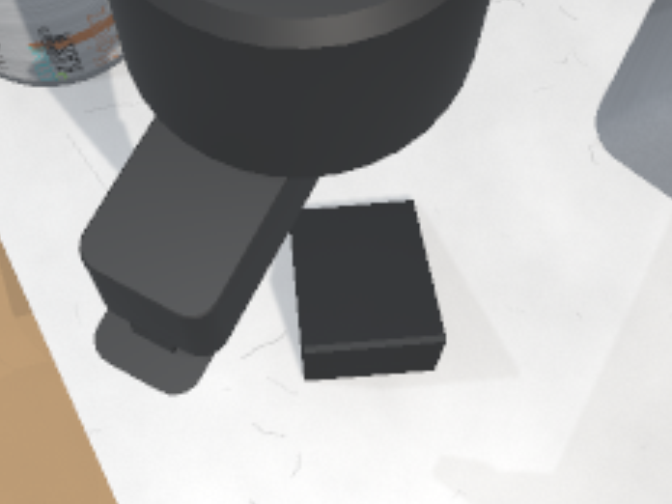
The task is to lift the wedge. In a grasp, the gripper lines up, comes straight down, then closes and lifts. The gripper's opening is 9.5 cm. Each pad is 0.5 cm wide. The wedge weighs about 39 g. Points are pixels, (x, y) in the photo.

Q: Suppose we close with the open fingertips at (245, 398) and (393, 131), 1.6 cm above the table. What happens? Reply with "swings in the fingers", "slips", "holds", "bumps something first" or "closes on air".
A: slips
